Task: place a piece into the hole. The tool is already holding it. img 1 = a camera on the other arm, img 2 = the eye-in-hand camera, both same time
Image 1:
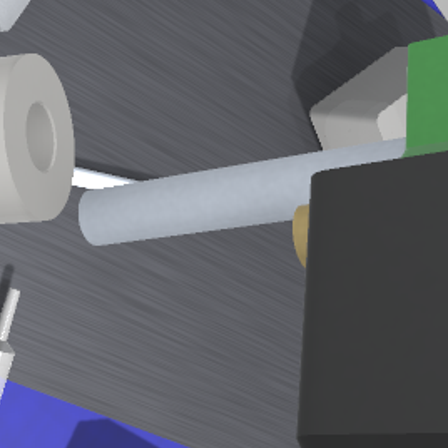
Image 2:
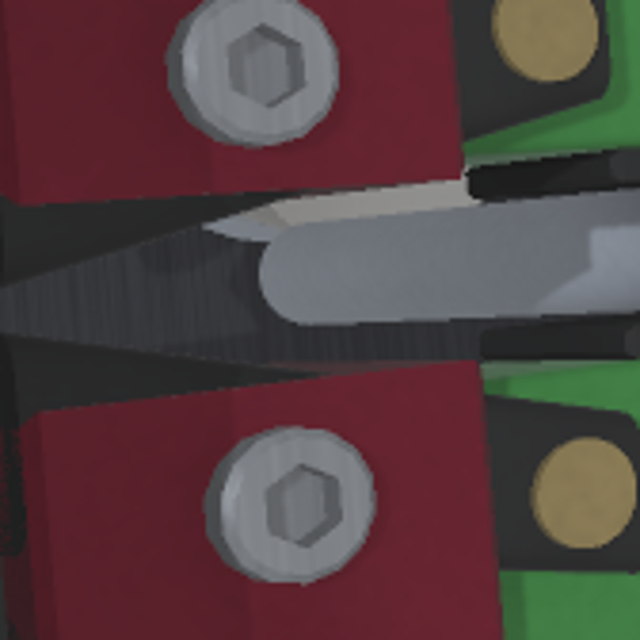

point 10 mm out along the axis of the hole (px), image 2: (465, 136)
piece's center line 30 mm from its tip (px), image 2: (566, 255)

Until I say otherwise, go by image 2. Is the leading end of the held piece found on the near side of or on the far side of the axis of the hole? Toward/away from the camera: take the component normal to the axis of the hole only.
near side

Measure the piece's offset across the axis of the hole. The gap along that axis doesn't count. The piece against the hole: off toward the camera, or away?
toward the camera
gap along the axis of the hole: 2.9 mm
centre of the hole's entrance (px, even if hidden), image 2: (384, 115)
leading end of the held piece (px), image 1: (94, 217)
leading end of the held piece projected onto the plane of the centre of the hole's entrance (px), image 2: (289, 265)
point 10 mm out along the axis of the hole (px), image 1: (129, 128)
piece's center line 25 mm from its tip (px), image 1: (303, 186)
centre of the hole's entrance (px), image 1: (41, 136)
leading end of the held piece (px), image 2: (311, 273)
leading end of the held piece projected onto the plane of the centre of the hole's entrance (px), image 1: (70, 219)

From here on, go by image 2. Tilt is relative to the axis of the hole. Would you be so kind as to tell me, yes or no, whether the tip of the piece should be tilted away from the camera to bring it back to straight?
No

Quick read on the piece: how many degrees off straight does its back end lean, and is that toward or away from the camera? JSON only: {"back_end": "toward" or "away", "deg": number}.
{"back_end": "toward", "deg": 4.9}
